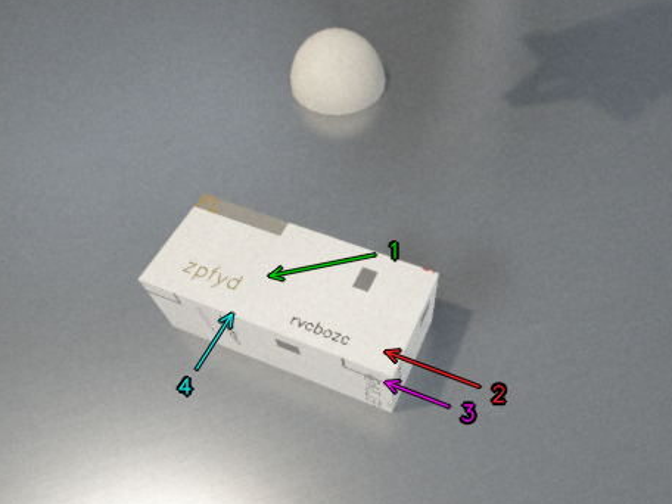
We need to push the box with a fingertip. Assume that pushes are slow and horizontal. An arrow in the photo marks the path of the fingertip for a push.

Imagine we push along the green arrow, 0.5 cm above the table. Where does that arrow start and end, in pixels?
From (374, 254) to (270, 275)

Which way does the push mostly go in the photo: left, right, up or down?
left

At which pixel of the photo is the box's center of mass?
(296, 301)

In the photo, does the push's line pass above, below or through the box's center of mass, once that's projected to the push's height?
Above it

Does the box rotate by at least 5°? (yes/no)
yes
